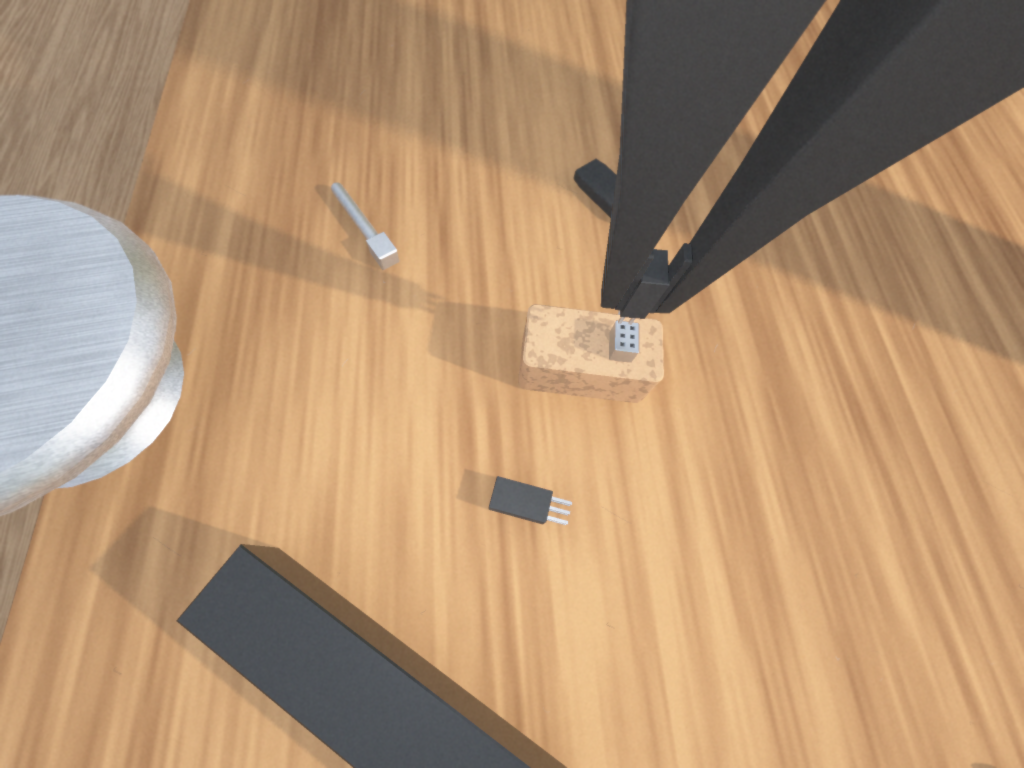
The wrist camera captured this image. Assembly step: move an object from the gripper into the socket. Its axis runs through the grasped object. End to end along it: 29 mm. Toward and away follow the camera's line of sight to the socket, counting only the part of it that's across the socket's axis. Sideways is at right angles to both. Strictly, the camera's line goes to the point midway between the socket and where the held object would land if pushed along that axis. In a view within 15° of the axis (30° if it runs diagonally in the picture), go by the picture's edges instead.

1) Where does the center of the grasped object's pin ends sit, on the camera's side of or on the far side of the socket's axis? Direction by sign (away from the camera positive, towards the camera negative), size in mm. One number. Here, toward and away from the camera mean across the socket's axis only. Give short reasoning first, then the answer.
Lower end at [624, 313], socket at [627, 335]
Gap along the axis ≈ 9.2 mm
Pushed straight in, it lands at [617, 326]
Its miss has a component of 2.8 px away from the camera
Scale that way ≈ 2.4 px/mm
Offset = 2.8 / 2.4 = 1.2 mm
Answer: 1.2

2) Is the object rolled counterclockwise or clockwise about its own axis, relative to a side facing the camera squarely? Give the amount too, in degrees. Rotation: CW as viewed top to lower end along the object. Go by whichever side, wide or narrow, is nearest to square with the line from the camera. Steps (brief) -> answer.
Across its lower end, its midline runs from [617, 312] to [631, 314]
Square to the camera, that would run from [618, 310] to [630, 317]
So it's rolled about 29° counterclockwise
Answer: 29° counterclockwise

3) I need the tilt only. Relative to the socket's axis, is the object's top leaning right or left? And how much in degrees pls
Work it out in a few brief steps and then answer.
Lower end at [624, 313]
20 mm back along its center line: [644, 282]
If it were straight, that would be at [644, 279]
The difference has a component of 1.7 px right
At about 3.37 px/mm, that's 1.7 / 3.37 = 0.5 mm
Its top leans asin(0.5 / 20) = 1° that way, so its lower end points left
Answer: 1° right

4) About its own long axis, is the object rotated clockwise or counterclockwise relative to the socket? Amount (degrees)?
2° counterclockwise

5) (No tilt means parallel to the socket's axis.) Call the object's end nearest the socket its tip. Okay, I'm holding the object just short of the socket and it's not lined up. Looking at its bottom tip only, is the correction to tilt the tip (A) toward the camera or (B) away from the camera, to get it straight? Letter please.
A

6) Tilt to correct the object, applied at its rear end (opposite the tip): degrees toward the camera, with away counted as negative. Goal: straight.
-3°
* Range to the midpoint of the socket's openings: 17.0 cm
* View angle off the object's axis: 32°
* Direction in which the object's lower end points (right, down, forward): [-0.06, 0.32, 0.95]
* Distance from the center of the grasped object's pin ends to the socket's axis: 5.0 mm
